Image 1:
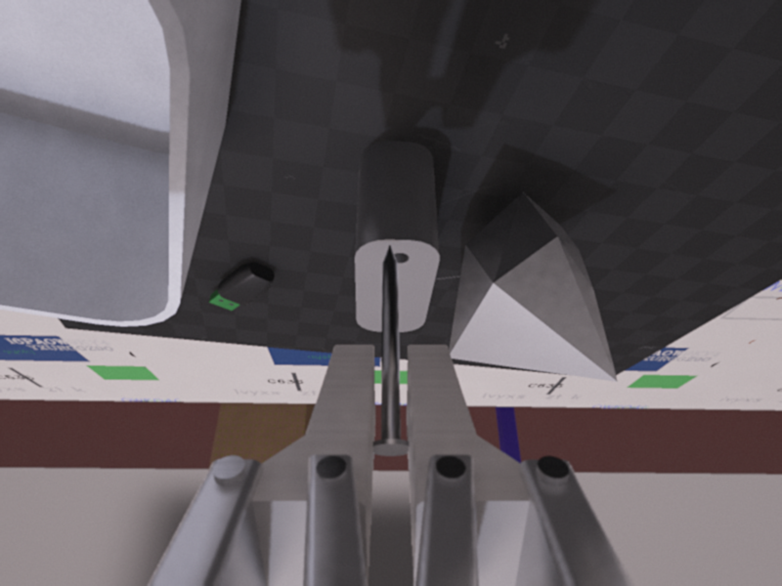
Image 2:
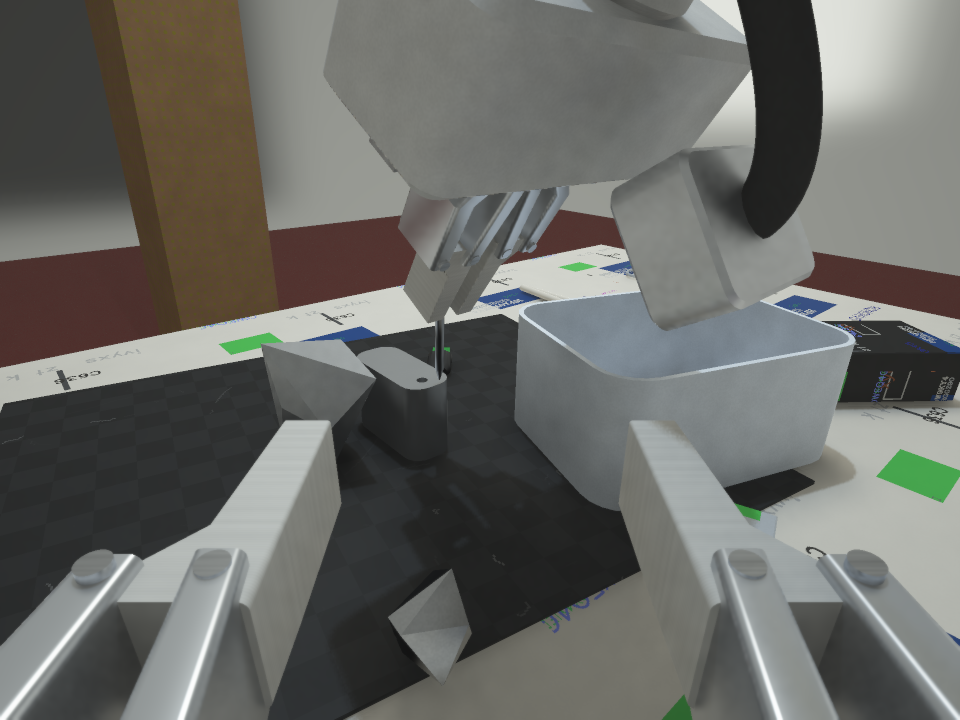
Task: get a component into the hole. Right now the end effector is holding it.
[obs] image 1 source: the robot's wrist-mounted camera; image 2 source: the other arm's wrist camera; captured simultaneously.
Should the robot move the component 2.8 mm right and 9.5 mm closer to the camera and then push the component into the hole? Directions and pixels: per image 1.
Not yet. That move goes the wrong way. Swing the component's back end 2° farther from the camera, pivoting on its tip. Shift the component 2.8 mm right and 9.5 mm farther from the camera. Then guide it straight in.
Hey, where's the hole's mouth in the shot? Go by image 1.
(399, 258)
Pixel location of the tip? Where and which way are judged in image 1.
(389, 245)
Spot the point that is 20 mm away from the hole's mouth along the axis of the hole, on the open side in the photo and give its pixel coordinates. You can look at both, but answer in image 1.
(400, 318)
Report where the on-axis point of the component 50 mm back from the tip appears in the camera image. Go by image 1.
(390, 425)
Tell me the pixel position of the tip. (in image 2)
(439, 379)
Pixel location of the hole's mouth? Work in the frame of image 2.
(422, 380)
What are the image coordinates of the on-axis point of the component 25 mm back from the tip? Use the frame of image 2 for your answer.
(439, 331)
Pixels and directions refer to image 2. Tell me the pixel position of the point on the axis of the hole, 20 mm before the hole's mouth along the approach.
(420, 341)
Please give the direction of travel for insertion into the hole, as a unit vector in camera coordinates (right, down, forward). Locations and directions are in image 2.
[-0.01, 0.92, 0.40]
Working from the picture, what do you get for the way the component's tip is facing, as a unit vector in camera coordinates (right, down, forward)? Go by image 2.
[-0.04, 0.90, 0.43]
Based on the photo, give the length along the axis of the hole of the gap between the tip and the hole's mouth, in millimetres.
2.6 mm
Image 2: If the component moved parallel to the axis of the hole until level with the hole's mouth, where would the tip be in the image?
(439, 384)
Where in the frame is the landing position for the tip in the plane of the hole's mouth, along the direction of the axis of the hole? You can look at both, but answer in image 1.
(389, 238)
